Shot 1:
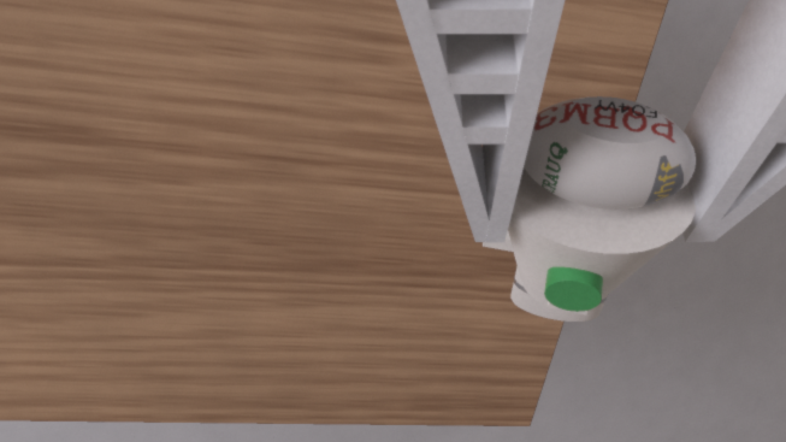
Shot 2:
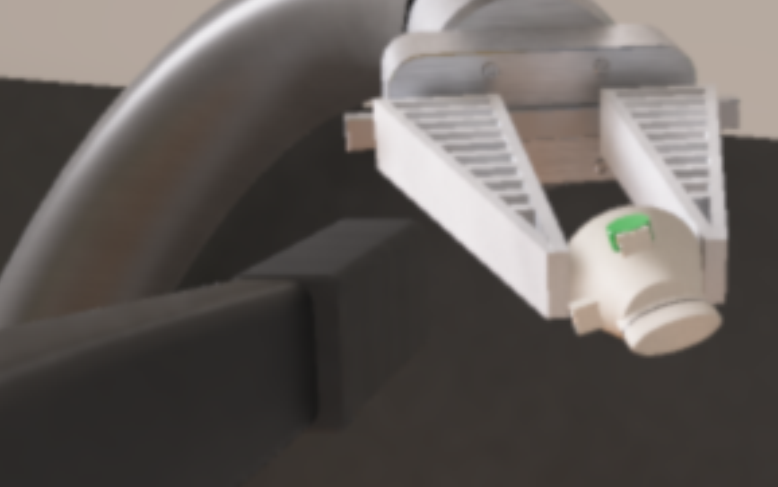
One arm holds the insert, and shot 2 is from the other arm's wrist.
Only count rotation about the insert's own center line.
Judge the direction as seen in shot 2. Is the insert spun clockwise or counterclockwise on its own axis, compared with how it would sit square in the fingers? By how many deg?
counterclockwise, 14°
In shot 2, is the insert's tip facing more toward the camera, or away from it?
toward
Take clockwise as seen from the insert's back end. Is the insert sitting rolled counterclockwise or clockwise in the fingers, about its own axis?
clockwise
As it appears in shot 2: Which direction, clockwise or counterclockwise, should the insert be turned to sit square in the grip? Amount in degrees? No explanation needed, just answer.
clockwise, 14°
